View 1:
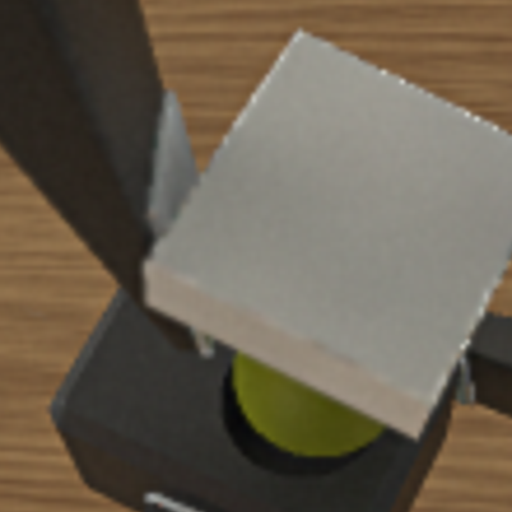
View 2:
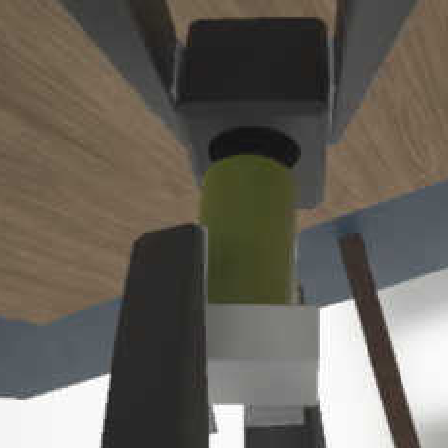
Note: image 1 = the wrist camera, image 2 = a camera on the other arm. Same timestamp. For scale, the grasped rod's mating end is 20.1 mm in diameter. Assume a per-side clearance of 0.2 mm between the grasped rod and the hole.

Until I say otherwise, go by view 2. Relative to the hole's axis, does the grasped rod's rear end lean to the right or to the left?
Left
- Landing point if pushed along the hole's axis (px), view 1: (319, 403)
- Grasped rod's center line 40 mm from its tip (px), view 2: (239, 360)
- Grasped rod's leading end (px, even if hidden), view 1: (319, 379)
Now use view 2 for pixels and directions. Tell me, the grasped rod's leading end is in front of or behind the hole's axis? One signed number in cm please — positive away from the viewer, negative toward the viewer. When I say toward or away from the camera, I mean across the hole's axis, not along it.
-0.21
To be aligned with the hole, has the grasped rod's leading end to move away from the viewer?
Yes
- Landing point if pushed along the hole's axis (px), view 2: (251, 147)
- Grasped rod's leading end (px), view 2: (250, 179)
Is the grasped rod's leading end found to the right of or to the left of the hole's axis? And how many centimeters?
Left, 0.05 cm
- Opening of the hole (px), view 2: (254, 153)
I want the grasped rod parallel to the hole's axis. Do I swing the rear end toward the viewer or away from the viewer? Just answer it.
Away
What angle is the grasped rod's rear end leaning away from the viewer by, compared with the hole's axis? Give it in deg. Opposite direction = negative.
-5
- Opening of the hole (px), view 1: (303, 399)
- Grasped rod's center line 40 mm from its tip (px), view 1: (355, 228)
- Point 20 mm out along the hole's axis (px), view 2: (250, 234)
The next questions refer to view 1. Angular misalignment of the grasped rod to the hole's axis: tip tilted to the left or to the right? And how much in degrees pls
Left, 5°
